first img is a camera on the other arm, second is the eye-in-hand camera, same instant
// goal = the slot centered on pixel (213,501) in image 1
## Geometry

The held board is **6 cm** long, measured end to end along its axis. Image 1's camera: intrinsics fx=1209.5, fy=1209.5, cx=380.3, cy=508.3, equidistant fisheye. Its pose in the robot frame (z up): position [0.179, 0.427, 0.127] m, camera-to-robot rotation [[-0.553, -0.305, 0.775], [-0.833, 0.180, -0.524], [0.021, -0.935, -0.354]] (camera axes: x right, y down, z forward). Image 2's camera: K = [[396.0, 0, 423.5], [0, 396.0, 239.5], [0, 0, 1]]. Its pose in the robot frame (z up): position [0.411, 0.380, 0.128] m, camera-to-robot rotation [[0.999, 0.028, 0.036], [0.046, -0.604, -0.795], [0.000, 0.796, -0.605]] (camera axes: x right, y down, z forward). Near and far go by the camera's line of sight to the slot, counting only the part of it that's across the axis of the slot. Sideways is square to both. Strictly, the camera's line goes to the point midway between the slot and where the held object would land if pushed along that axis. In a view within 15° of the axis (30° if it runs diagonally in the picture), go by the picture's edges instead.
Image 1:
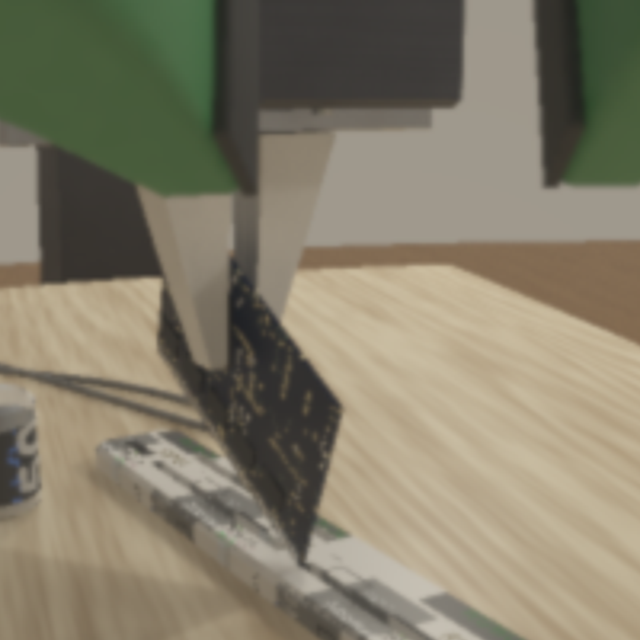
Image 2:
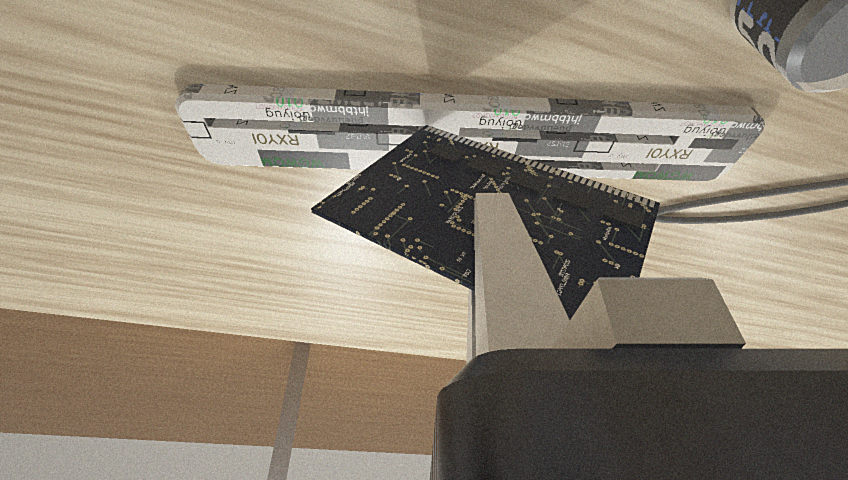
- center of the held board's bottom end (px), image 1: (225, 451)
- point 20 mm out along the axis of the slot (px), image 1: (211, 433)
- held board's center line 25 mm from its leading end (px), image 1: (234, 388)
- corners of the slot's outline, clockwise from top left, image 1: (149, 462), (160, 460), (290, 547), (277, 550)
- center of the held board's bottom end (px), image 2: (530, 161)
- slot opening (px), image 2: (569, 136)
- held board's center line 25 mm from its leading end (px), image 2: (499, 198)
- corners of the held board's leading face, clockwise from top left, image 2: (430, 126), (653, 200), (651, 204), (430, 130)
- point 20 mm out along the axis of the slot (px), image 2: (582, 173)
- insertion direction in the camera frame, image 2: [0.00, -0.80, 0.60]
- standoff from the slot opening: 21.1 mm
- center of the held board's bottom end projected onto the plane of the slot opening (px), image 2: (520, 121)
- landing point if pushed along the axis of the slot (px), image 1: (227, 526)
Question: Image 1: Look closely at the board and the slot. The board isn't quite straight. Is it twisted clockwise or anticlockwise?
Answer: anticlockwise
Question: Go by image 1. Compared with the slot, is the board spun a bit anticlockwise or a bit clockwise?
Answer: anticlockwise
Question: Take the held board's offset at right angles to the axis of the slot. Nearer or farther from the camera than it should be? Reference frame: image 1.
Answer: nearer
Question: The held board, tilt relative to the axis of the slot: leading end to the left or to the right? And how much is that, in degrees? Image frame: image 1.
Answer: 5.7° left
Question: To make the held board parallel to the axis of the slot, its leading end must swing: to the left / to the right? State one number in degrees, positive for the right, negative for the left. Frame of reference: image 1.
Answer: 5.7
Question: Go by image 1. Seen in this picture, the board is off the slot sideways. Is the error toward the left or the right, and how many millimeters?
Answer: Toward the right, 3.7 mm
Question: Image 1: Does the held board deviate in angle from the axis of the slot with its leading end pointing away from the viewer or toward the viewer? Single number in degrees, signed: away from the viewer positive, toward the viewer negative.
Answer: 32.9
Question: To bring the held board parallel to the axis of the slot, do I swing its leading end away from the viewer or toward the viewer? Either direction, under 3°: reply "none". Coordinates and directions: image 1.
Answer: toward
